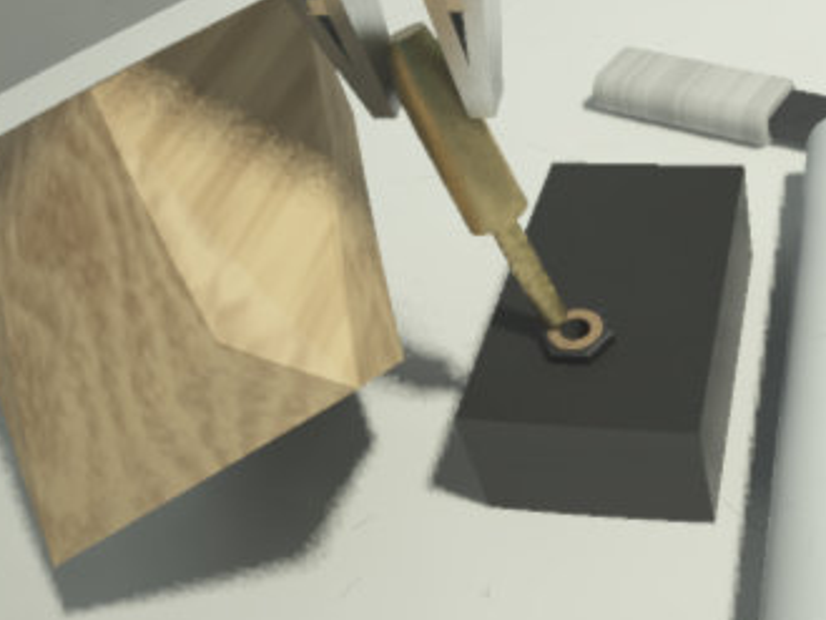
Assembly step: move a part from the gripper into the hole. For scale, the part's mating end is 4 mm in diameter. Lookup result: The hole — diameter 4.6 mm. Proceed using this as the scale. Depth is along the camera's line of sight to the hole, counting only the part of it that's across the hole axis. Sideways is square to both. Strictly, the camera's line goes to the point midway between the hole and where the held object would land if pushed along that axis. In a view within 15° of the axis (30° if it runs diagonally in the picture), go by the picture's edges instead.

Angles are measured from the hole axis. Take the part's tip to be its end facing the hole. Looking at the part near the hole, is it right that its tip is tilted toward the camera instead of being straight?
Yes
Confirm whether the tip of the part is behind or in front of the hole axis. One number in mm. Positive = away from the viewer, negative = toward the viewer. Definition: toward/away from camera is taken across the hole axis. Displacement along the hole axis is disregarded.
+1.7
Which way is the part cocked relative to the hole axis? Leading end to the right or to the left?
right
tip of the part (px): (557, 321)
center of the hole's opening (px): (575, 329)
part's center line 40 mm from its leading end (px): (423, 72)
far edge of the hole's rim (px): (572, 318)
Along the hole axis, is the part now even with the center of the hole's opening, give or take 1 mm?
yes
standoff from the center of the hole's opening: 0.6 mm
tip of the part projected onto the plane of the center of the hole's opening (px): (558, 324)
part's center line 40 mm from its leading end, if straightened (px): (501, 77)
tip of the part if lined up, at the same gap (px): (574, 326)
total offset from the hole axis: 2.7 mm
